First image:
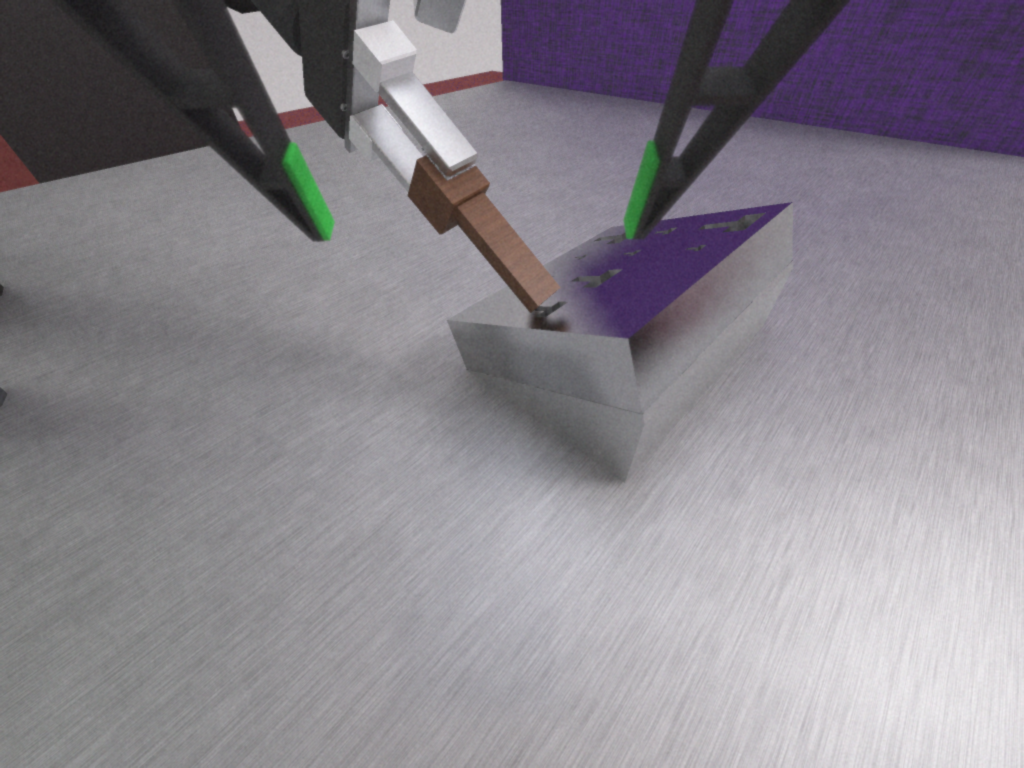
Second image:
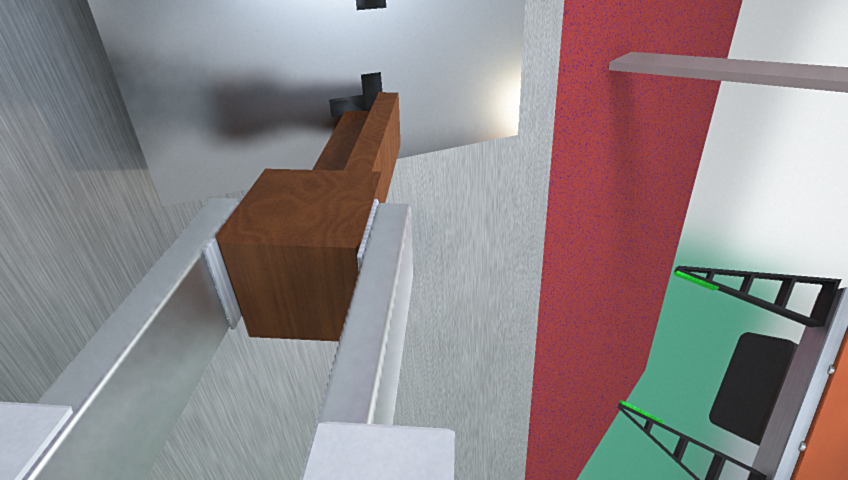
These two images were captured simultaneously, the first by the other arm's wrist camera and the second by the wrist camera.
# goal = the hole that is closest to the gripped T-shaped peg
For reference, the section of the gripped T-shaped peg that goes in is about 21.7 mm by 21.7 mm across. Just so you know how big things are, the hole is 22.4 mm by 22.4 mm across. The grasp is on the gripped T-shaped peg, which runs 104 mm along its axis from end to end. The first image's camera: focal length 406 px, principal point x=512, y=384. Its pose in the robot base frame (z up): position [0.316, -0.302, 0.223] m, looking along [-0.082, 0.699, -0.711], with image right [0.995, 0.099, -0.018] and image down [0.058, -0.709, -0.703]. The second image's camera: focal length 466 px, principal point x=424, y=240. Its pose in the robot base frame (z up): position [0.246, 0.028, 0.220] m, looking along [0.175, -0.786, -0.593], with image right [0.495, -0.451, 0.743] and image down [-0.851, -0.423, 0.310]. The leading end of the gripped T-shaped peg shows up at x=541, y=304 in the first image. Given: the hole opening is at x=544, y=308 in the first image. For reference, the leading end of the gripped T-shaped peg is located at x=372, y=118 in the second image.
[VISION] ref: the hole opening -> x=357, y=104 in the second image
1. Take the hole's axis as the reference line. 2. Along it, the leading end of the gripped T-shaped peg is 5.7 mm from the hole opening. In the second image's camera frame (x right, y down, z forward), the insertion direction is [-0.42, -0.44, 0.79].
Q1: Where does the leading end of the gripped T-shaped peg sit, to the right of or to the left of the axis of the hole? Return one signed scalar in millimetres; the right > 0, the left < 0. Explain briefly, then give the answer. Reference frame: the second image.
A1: Tip at x=372, y=118, hole at x=357, y=104
Gap along the axis ≈ 5.7 mm
Pushed straight in, it lands at x=368, y=115
Its miss has a component of 10.2 px to the right
Scale that way ≈ 2.36 px/mm
Offset = 10.2 / 2.36 = 4.3 mm
So: 4.3
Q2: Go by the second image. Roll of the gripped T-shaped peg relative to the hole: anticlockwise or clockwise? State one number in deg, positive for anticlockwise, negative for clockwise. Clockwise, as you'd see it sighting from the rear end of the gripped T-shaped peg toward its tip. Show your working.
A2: Across its tip, its midline runs from x=346, y=118 to x=399, y=119
Matched to the hole, that would run from x=346, y=118 to x=399, y=118
So it's rolled about 1° clockwise
So: -1
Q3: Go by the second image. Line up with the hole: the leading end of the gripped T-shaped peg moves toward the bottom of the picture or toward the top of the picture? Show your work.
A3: Tip at x=372, y=118, hole at x=357, y=104
Gap along the axis ≈ 5.7 mm
Pushed straight in, it lands at x=368, y=115
Its miss has a component of 12.3 px toward the bottom of the picture
Scale that way ≈ 2.48 px/mm
Offset = 12.3 / 2.48 = 5.0 mm
So: up
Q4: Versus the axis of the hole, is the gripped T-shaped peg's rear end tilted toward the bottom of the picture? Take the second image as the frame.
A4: yes
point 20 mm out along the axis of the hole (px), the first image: x=536, y=278
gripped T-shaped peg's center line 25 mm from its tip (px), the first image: x=515, y=272
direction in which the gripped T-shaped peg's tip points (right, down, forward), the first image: [0.64, 0.76, 0.09]
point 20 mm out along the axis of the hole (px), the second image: x=373, y=115
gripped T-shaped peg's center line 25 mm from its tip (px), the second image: x=361, y=145
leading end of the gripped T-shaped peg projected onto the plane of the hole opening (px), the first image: x=543, y=312
